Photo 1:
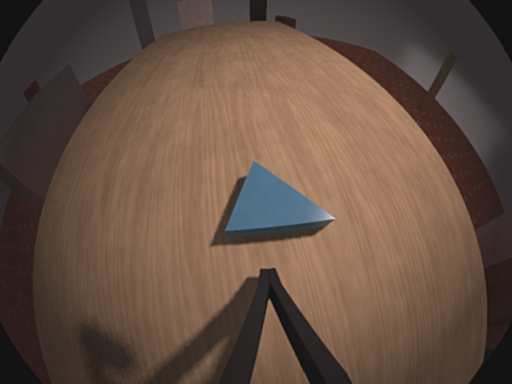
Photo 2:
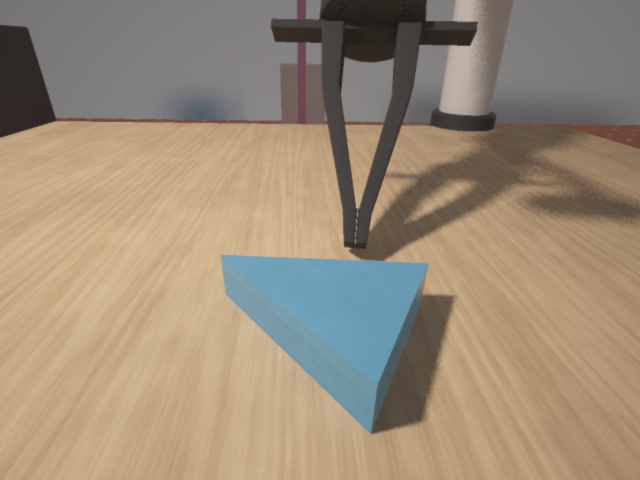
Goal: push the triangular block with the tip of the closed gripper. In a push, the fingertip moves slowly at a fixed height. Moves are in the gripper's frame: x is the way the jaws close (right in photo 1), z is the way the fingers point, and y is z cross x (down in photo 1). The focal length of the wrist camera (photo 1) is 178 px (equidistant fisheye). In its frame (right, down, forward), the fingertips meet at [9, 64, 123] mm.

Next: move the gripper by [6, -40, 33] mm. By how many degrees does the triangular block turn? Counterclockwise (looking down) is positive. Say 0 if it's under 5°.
0
